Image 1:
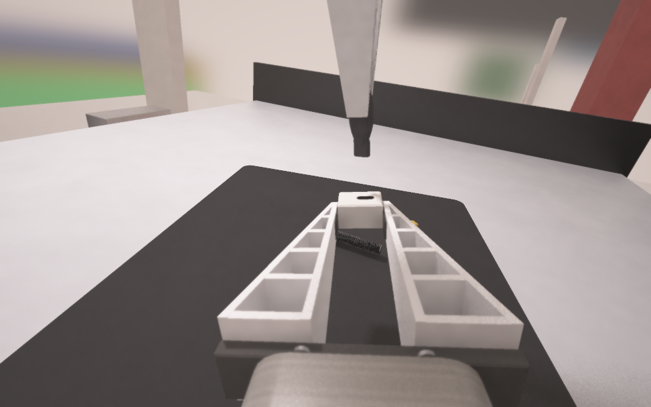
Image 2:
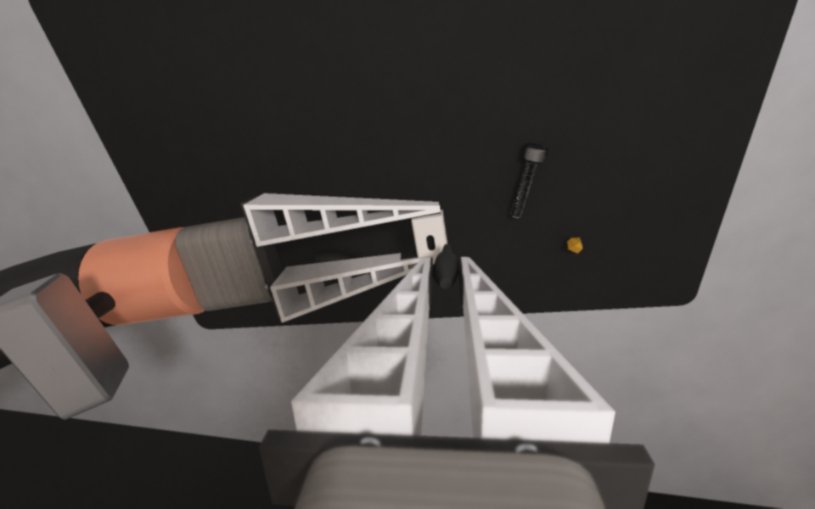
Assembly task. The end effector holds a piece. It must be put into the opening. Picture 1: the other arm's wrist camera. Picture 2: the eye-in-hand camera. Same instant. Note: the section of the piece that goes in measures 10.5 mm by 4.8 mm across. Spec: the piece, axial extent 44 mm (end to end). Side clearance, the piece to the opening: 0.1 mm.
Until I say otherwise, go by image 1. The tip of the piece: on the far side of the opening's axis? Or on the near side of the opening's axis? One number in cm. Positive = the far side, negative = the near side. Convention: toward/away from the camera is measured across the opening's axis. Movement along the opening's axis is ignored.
+1.01
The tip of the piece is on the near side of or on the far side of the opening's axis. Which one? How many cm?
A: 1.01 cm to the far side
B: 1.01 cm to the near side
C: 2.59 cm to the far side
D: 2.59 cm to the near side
A
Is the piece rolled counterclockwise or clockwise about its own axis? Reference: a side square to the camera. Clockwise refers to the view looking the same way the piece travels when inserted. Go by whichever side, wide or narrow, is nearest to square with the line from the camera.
clockwise
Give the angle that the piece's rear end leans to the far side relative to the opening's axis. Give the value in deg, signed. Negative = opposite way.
0
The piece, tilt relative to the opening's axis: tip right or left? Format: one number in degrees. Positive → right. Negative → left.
0
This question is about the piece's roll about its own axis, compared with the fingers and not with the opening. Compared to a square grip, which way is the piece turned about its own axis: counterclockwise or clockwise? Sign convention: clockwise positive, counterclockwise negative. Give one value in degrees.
+17
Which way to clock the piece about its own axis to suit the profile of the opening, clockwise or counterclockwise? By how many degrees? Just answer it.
counterclockwise, 24 degrees
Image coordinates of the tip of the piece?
[361, 155]
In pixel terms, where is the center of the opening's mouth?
[365, 197]
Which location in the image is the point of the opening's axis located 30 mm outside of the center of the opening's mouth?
[364, 151]
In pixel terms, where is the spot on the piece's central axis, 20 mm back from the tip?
[361, 123]
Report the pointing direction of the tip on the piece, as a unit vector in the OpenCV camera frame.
[0.07, 0.90, 0.44]
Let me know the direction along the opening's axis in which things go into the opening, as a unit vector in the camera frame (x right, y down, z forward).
[0.07, 0.90, 0.44]
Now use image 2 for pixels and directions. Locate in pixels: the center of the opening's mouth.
[430, 242]
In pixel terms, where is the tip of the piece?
[445, 251]
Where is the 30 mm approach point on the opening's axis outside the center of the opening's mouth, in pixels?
[429, 260]
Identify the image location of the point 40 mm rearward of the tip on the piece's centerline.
[445, 279]
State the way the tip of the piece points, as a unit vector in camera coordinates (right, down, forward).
[0.09, -0.36, 0.93]
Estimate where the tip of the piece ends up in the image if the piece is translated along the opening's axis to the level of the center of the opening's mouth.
[445, 238]
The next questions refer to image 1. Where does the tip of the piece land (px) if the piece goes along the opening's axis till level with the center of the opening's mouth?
[362, 191]
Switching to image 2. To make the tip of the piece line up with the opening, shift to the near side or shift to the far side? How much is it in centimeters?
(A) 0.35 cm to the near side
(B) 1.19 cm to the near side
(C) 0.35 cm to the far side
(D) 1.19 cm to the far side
C
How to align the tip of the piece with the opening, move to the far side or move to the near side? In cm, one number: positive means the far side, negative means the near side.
+0.35
